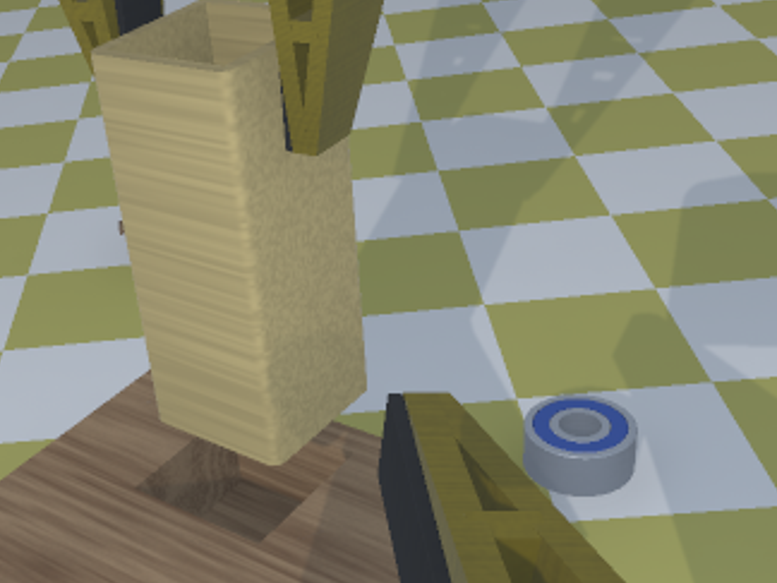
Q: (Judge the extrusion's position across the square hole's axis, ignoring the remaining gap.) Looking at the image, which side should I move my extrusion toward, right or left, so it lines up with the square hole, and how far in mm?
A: Left, 5.5 mm

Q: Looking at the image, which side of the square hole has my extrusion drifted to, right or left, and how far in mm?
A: Right, 5.5 mm

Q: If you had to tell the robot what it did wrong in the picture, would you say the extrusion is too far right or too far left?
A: I'd say it's too far right.

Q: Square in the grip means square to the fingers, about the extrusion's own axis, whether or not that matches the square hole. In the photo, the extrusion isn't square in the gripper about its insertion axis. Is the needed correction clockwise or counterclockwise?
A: Counterclockwise

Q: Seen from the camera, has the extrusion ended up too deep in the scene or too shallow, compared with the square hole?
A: Too deep
